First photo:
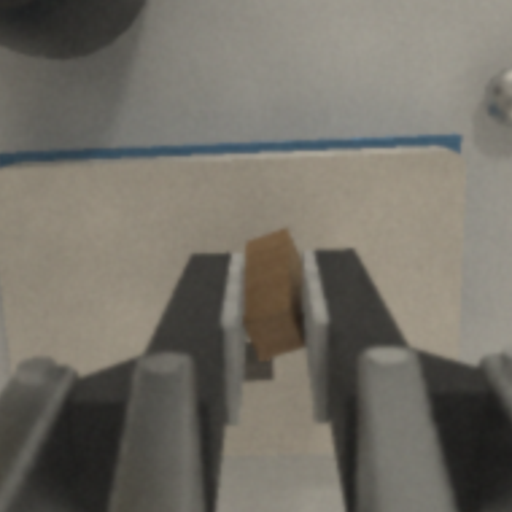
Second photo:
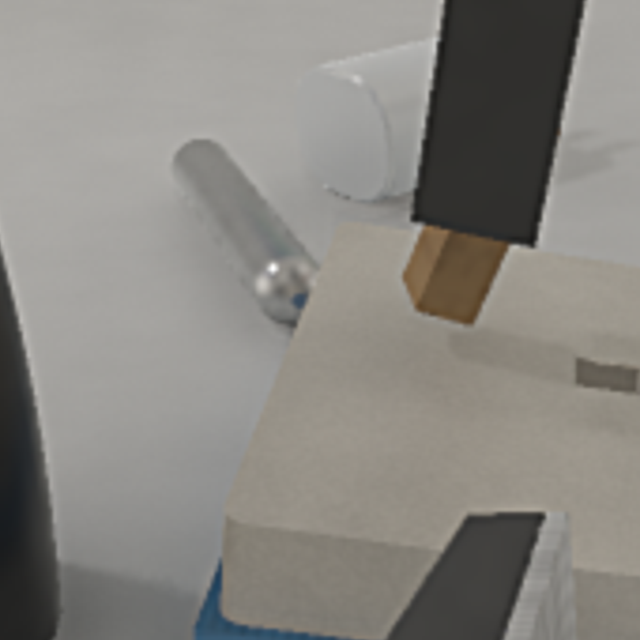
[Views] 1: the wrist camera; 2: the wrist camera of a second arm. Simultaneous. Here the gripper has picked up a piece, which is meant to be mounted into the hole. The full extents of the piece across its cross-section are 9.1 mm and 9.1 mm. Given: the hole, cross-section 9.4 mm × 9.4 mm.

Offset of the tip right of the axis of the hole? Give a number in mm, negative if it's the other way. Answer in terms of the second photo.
-26

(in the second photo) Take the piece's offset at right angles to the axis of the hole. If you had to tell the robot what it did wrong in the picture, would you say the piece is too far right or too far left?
I'd say it's too far left.

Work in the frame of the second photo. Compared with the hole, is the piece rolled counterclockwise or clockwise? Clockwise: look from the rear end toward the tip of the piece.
Counterclockwise

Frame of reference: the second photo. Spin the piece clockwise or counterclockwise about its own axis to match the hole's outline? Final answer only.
Clockwise

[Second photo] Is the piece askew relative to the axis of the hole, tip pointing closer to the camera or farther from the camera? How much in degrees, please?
1° farther

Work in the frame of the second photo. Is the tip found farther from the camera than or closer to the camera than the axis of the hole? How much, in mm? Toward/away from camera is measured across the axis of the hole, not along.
6 mm farther

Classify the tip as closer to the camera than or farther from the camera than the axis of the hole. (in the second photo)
Farther

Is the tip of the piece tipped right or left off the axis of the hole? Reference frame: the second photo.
Left

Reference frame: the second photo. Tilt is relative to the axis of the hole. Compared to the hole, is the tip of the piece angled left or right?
Left.

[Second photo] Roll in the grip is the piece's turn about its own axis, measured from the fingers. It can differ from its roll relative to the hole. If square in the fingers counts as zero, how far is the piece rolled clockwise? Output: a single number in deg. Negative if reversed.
-20
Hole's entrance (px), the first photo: (251, 361)
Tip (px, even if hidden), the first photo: (274, 251)
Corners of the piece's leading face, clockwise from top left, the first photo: (249, 241), (285, 229), (299, 261), (263, 273)
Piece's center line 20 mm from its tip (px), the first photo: (274, 302)
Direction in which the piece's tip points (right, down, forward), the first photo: [0.04, -0.54, 0.84]
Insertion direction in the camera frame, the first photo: [0.04, -0.28, 0.96]
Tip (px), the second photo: (436, 304)
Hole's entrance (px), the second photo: (608, 375)
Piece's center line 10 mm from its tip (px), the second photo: (462, 243)
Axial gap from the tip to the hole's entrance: 4 mm
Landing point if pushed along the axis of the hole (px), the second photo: (433, 332)
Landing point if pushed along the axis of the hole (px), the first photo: (274, 247)

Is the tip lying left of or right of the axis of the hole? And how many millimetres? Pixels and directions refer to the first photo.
4 mm right

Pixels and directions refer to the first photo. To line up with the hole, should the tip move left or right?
Left
